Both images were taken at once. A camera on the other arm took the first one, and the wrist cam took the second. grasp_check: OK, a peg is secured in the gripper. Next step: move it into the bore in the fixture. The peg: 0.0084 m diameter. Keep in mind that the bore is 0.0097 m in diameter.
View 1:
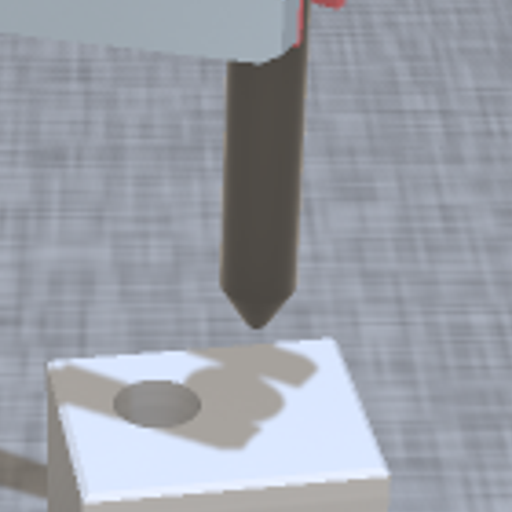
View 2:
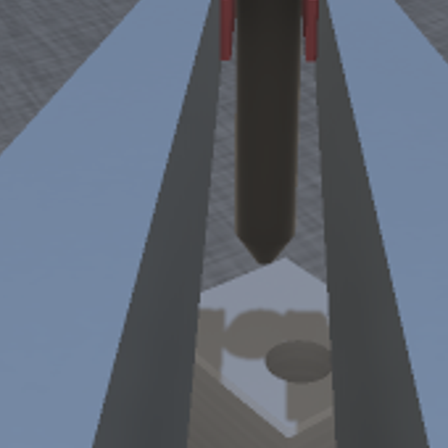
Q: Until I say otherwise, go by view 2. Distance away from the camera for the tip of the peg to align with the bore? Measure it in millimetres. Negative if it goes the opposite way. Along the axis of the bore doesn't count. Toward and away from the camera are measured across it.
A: -9.2

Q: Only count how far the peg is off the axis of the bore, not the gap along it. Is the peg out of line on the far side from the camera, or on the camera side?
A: On the far side from the camera, 9.2 mm.

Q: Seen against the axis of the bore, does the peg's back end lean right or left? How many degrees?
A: 0°

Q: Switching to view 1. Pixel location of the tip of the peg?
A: (256, 323)

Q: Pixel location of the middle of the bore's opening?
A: (157, 403)

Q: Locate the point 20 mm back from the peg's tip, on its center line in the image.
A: (263, 162)

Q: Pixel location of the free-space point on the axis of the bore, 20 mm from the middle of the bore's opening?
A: (160, 248)

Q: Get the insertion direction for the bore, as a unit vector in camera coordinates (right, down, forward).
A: [-0.04, 0.84, 0.54]

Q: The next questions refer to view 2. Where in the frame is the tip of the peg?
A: (264, 260)

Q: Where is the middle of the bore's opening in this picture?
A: (300, 361)

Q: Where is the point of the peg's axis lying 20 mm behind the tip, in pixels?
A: (266, 134)

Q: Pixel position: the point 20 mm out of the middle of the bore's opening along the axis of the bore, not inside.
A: (304, 241)

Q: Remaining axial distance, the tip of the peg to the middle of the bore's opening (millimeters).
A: 10.8 mm

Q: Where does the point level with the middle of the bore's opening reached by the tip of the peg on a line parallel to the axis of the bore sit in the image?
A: (263, 321)

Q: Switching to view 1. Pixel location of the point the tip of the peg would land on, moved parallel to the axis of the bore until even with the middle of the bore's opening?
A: (253, 405)

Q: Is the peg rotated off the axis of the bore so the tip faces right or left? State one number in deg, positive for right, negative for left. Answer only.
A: 0

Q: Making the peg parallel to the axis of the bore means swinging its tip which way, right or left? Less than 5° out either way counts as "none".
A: none
